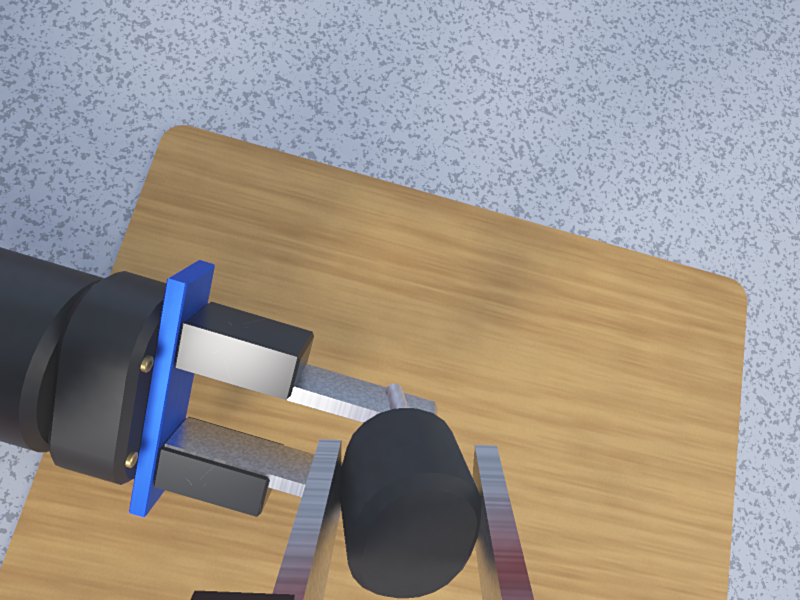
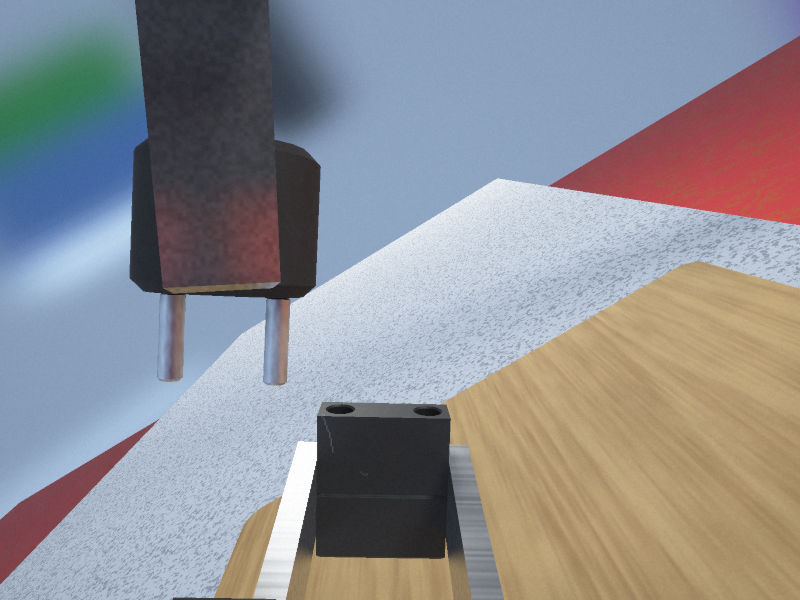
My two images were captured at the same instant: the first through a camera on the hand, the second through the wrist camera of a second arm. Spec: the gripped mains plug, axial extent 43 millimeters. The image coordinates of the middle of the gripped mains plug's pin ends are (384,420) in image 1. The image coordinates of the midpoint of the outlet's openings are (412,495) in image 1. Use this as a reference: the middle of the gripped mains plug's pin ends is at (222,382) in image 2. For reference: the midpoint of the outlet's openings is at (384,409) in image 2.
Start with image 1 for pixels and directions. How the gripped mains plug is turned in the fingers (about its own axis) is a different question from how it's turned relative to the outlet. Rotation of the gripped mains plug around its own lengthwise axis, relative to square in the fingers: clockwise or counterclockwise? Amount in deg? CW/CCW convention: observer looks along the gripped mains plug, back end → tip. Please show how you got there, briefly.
Across its tip, its midline runs from (377,419) to (392,421)
Square in the fingers, that would run from (376,421) to (392,419)
So it's rolled about 14° clockwise
Final answer: 14° clockwise
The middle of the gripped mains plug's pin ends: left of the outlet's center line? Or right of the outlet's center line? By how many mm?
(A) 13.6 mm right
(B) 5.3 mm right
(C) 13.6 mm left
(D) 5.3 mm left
D
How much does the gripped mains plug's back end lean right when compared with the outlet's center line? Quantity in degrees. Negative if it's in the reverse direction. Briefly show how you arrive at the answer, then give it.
Tip at (384,420)
30 mm back along its center line: (406,501)
If it were straight, that would be at (391,496)
The difference has a component of 14.3 px right
At about 4.65 px/mm, that's 14.3 / 4.65 = 3.1 mm
Its back end leans asin(3.1 / 30) = 6° that way, so its tip points left
Final answer: 6
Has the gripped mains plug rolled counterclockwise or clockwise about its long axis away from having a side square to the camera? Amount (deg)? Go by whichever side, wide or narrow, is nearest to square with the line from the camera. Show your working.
Across its tip, its midline runs from (377,419) to (392,421)
Square to the camera, that would run from (376,422) to (392,418)
So it's rolled about 27° clockwise
Final answer: 27° clockwise
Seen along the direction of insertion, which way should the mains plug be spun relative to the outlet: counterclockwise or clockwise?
It should be spun clockwise.
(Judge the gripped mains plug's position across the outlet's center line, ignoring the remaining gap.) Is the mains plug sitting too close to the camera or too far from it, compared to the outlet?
Too close
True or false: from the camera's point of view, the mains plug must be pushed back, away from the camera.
True
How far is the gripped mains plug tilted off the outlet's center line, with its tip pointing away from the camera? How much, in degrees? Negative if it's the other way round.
-4
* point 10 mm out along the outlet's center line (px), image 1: (416,518)
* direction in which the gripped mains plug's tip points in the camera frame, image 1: [-0.18, -0.39, 0.90]
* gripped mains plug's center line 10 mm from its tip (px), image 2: (224,327)
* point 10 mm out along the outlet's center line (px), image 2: (385,365)
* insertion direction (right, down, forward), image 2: [-0.03, 0.99, 0.14]
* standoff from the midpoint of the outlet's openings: 10.9 mm
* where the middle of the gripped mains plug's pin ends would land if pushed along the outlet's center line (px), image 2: (223,438)
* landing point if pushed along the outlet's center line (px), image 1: (382,399)
